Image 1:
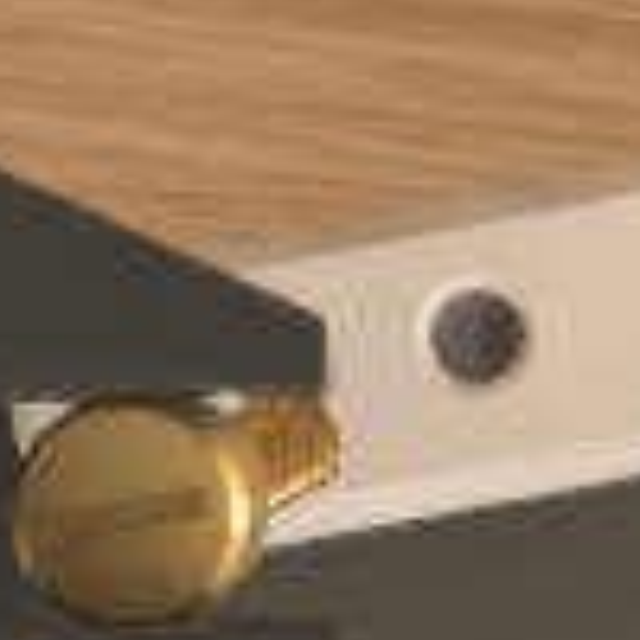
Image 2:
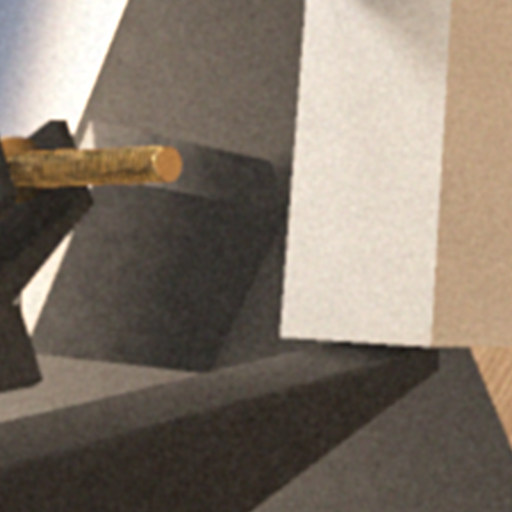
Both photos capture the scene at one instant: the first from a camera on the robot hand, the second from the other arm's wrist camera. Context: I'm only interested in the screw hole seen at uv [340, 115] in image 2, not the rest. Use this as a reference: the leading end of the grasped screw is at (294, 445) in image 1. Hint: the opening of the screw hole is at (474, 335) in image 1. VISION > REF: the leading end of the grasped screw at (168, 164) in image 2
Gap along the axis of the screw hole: 29.7 mm
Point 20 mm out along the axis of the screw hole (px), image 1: (424, 322)

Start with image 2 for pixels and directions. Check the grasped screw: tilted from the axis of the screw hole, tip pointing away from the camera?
Yes
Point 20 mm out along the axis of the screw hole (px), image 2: (246, 121)
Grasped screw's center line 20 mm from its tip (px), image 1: (219, 476)

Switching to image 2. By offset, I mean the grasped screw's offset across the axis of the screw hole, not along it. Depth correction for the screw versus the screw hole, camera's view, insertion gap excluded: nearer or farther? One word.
farther

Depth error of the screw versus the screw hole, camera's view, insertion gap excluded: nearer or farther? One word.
nearer
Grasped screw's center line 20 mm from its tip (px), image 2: (78, 167)
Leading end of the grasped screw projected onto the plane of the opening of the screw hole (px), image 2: (306, 158)
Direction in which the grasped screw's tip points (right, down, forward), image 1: [0.04, -0.10, 0.99]
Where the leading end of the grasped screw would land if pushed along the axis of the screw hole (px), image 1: (385, 448)
